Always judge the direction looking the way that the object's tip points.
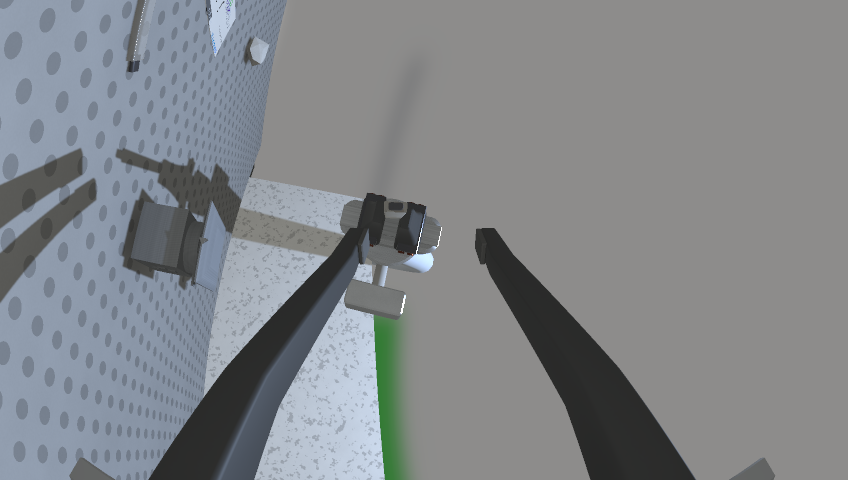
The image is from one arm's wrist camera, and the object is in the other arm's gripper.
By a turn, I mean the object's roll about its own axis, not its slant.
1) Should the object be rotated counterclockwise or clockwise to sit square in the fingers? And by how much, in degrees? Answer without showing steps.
counterclockwise, 10°
